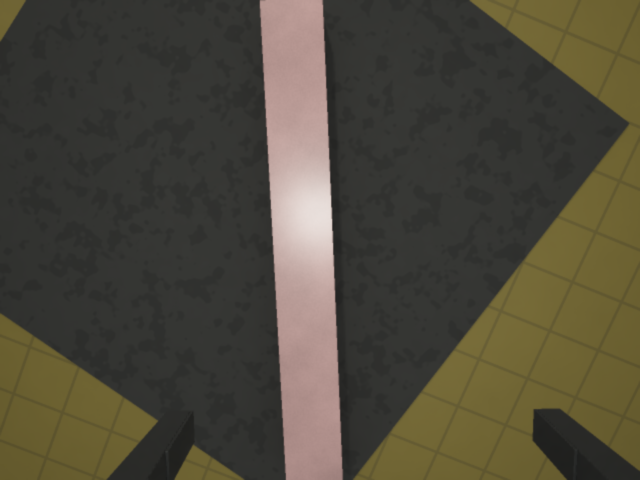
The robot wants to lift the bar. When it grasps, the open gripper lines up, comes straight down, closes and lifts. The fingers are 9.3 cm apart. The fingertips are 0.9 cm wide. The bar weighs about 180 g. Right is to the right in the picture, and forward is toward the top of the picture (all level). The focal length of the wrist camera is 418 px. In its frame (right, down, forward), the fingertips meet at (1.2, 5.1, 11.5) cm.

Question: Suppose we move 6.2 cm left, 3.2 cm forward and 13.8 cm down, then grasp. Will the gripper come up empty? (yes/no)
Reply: yes

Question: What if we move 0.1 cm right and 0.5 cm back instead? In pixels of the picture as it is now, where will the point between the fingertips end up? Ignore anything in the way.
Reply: (364, 441)

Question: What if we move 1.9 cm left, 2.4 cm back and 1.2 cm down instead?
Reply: (295, 477)

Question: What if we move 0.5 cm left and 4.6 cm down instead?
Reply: (338, 361)

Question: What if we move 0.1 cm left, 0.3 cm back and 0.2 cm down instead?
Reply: (359, 433)

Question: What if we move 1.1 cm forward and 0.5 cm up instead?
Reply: (363, 396)

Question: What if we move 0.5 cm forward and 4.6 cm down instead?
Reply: (351, 348)

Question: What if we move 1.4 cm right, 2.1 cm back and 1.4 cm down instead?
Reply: (402, 465)
